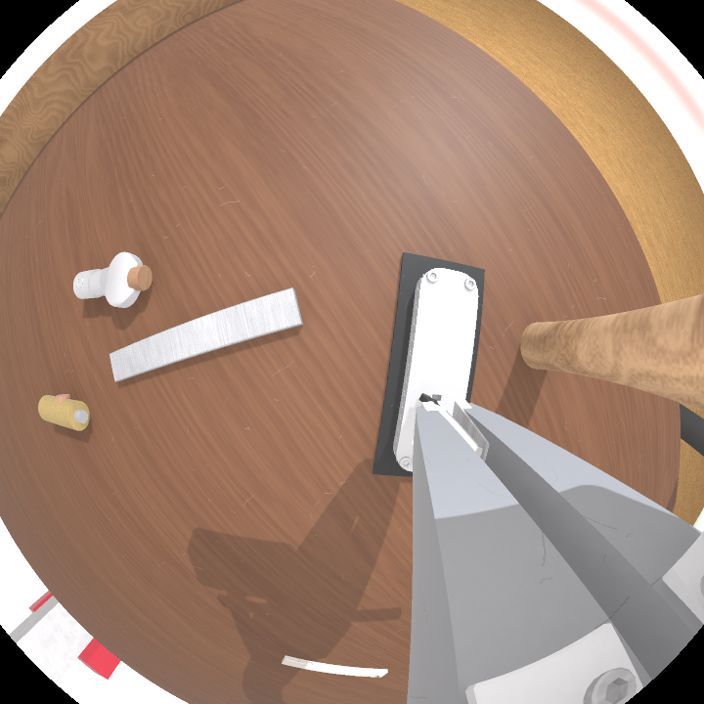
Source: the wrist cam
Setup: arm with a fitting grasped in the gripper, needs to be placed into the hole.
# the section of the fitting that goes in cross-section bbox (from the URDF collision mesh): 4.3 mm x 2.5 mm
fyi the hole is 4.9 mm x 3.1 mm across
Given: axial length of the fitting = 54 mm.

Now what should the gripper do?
Tilt the fitting's rear end 7° up in the image, pivoting on its tip. Roll it 16° counterclockwise, as seen from its rear end. Shift the fitting 6.7 mm right and 1.3 mm down in the image. Then push it straight in.
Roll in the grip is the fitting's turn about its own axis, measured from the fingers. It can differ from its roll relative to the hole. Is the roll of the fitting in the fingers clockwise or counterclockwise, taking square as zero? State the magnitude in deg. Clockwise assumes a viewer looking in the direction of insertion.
Unclear from this view: somewhere between 28° clockwise and 1° counterclockwise. A closer look or another angle would help.
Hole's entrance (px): (436, 397)
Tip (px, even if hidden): (424, 396)
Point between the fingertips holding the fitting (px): (442, 415)
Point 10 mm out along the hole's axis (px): (443, 401)
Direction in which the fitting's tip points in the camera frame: [-0.01, -0.16, 0.99]
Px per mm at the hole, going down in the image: 2.0
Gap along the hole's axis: 2.1 mm
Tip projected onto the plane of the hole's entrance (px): (423, 395)
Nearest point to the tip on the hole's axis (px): (438, 398)
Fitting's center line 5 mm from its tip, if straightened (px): (427, 398)
